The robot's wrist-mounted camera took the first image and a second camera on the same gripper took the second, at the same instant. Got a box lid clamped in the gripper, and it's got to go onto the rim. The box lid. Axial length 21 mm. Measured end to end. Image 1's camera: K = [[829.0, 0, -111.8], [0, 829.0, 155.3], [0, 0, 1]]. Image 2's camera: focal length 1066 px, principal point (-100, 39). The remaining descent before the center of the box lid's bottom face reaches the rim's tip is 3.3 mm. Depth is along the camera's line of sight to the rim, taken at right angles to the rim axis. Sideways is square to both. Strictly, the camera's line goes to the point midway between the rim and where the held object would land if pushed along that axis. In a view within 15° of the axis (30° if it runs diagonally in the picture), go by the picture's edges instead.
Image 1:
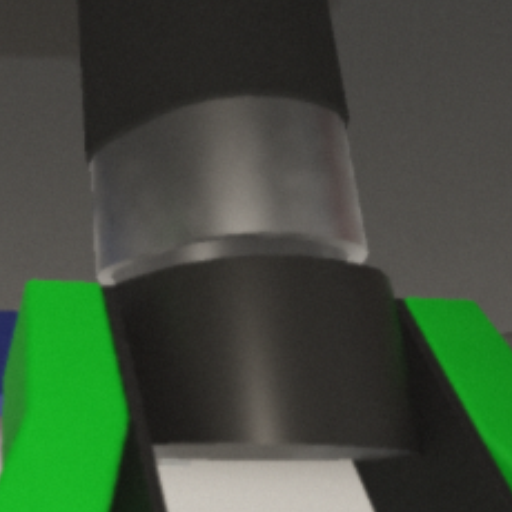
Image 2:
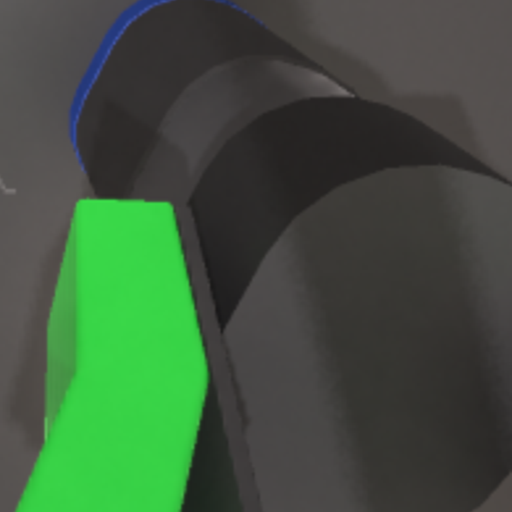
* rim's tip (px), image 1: (222, 269)
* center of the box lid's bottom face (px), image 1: (224, 293)
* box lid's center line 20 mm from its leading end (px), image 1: (242, 449)
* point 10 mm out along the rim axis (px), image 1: (230, 343)
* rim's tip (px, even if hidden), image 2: (298, 252)
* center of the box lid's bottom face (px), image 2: (309, 265)
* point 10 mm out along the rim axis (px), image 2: (332, 294)
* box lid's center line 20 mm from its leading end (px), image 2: (389, 363)
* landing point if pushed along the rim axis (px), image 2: (298, 252)
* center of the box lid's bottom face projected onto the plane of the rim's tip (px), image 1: (222, 269)
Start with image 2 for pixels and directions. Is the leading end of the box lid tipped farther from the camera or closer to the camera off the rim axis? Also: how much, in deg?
0°
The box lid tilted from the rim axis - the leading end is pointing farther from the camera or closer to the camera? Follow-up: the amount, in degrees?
0°
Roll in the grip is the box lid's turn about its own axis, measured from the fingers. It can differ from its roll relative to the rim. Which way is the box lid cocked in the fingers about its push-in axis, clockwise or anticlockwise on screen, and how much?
clockwise, 20°
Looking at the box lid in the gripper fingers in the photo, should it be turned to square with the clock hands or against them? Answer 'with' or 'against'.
against
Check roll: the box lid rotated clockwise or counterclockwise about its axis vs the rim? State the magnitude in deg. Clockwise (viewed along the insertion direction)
counterclockwise, 2°
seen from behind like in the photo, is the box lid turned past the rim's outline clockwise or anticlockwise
anticlockwise
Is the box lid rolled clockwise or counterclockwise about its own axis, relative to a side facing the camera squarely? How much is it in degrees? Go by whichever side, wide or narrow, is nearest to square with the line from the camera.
counterclockwise, 27°
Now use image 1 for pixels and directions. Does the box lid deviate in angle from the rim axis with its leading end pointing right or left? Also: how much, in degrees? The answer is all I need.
0°
